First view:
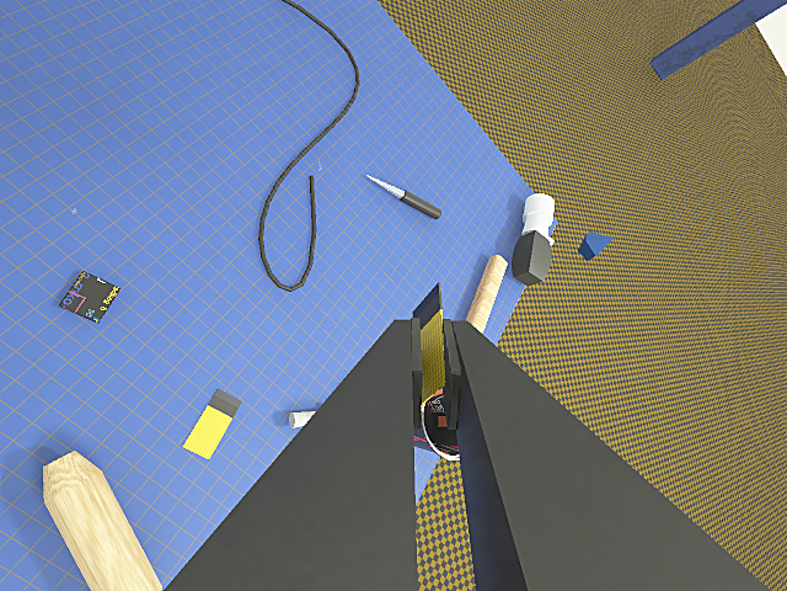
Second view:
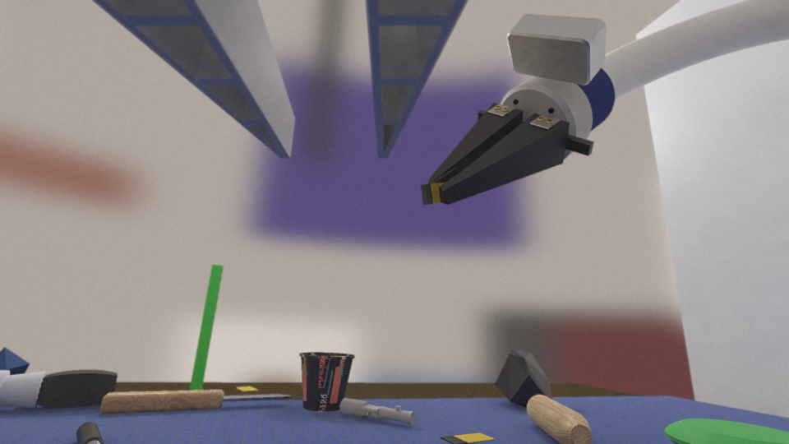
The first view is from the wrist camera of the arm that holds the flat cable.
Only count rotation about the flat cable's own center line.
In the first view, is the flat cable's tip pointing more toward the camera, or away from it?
away

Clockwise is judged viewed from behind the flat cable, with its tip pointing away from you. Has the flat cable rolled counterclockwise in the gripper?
no
